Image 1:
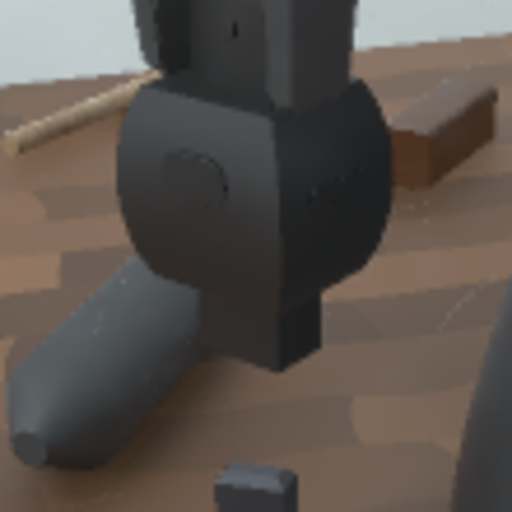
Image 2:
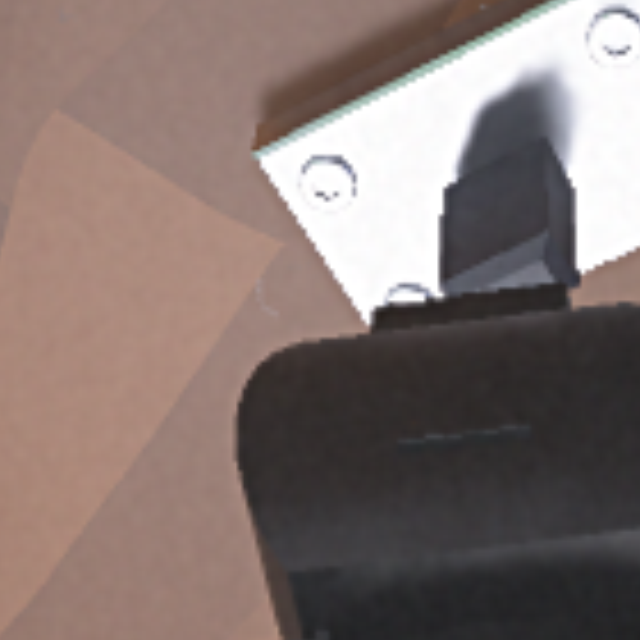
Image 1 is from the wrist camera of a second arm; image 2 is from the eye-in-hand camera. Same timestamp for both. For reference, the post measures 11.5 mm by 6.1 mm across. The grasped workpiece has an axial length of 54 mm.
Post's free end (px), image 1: [254, 469]
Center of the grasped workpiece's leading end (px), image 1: [260, 347]
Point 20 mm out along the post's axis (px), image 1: [247, 352]
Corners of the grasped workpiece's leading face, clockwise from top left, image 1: [198, 345], [244, 320], [324, 348], [278, 375]
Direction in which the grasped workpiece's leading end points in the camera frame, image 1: [0.06, 0.83, 0.56]
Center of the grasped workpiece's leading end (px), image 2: [477, 348]
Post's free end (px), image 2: [508, 293]
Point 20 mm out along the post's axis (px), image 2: [507, 409]
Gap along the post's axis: 18.3 mm
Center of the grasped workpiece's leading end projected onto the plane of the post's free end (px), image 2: [480, 245]
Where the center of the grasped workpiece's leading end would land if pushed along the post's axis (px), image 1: [266, 453]
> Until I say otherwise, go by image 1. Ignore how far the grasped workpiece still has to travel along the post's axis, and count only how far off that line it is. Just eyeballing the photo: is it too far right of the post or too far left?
It's too far right.
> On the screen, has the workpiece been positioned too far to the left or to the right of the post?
It has been positioned too far to the right.
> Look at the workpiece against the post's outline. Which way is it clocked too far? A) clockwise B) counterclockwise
A
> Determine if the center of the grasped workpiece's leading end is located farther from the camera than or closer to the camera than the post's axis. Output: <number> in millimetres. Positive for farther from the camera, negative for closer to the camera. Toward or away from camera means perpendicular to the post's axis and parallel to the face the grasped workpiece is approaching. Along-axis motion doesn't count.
5.0
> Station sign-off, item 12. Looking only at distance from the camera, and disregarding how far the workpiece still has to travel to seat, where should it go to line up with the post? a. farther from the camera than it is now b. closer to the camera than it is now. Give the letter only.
b
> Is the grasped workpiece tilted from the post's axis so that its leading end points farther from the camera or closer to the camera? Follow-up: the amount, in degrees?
Farther, 2°
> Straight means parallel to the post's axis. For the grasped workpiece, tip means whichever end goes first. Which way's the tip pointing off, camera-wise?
Away from the camera.
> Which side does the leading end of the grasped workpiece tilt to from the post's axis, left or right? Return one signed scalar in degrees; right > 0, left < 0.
-1
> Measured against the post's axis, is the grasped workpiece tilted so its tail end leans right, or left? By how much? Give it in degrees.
Right, 1°
